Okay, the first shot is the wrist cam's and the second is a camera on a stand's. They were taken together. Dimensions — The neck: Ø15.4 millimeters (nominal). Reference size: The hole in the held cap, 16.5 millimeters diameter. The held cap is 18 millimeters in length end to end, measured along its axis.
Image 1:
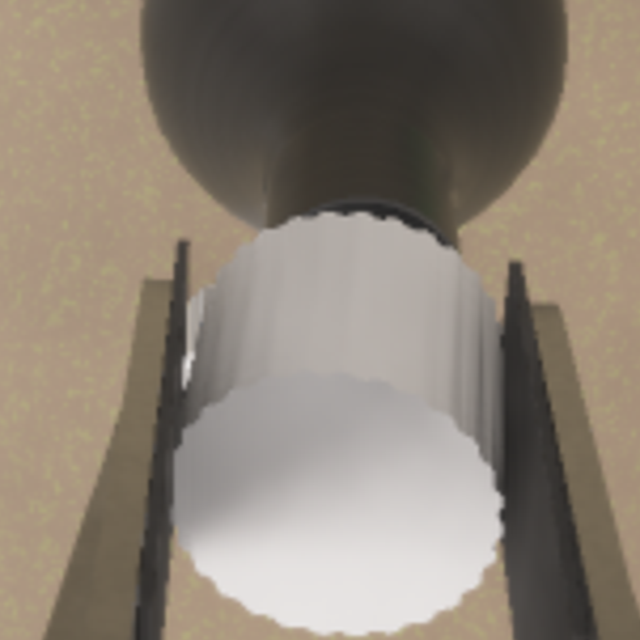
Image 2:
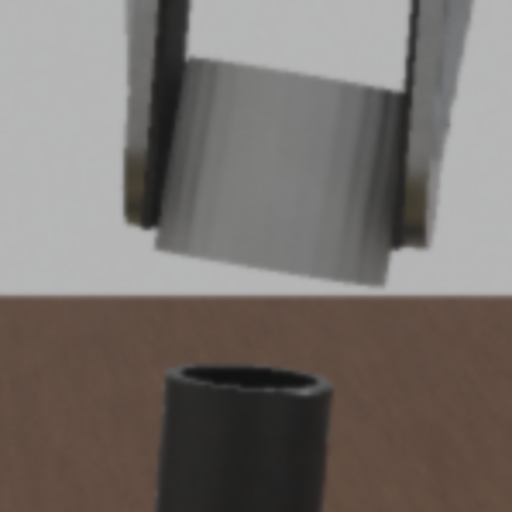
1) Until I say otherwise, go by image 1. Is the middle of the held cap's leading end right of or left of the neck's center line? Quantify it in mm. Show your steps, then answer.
Leading end at (351, 338), neck at (363, 290)
Gap along the axis ≈ 10.3 mm
Pushed straight on, it lands at (349, 268)
Its miss has a component of 13.2 px left
Scale that way ≈ 13.25 px/mm
Offset = 13.2 / 13.25 = 1.0 mm
Answer: Left, 1.0 mm

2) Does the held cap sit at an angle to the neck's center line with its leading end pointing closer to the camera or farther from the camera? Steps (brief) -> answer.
If it were straight, the held cap would be seen about 30° from end-on
It's seen about 37° from end-on
Its rear end leans 37 - 30 = 7° farther from the camera, so its leading end points closer to the camera
Answer: Closer

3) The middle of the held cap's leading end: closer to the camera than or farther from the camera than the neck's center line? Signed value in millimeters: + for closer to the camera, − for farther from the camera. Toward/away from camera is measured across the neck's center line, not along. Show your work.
Image 1: leading end at (351, 338), neck at (363, 290)
Image 2: leading end at (269, 268), neck at (249, 377)
Let g be the gap along the axis, d the offset away from image 1's camera, and s the offset to the right in image 1
s ≈ -1.0 mm
In image 1 it looks 3.3 mm out along the axis: 0.48 g + 0.88 d + 0.01 s = 3.3
In image 2 it looks 9.9 mm out along the axis: 0.99 g + 0.16 d = 9.9
Solving: g = 10.3 mm, d = -1.9 mm
Answer: 1.9

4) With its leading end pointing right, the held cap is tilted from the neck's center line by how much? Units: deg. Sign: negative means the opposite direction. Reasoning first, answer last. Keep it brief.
Leading end at (351, 338)
10 mm back along its center line: (340, 429)
If it were straight, that would be at (353, 415)
The difference has a component of 13.6 px left
At about 15.13 px/mm, that's 13.6 / 15.13 = 0.9 mm
Its rear end leans asin(0.9 / 10) = 5° that way, so its leading end points right
Answer: 5
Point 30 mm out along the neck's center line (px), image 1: (373, 527)
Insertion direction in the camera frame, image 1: [0.09, -0.32, 0.94]
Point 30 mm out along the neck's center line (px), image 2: (276, 50)
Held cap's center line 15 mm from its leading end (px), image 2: (297, 105)
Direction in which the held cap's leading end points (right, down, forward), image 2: [-0.17, 0.98, -0.09]
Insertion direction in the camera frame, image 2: [-0.08, 1.00, 0.02]
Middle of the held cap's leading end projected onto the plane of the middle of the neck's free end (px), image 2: (260, 381)
